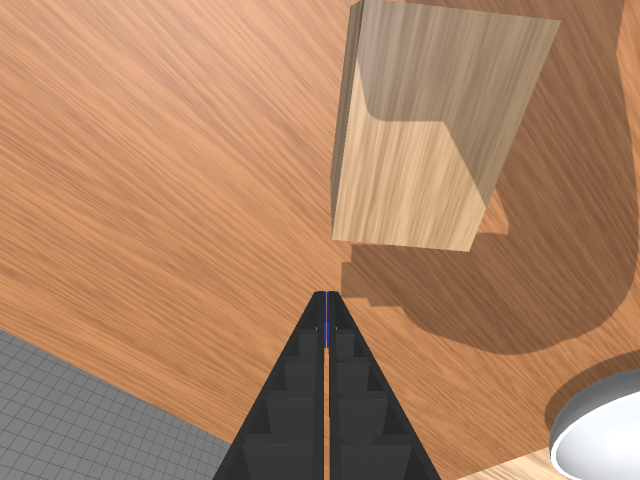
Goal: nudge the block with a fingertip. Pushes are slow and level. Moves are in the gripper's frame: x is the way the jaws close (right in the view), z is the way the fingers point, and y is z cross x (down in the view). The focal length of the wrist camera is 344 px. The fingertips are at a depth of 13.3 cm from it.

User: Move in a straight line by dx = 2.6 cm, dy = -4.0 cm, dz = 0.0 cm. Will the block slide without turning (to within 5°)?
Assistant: No.

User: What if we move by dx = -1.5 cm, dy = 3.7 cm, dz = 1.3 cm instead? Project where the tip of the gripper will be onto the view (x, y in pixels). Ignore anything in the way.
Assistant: [296, 342]

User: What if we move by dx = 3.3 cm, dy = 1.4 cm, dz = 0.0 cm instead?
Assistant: [406, 329]

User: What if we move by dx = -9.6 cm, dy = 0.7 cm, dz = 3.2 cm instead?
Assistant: [125, 267]
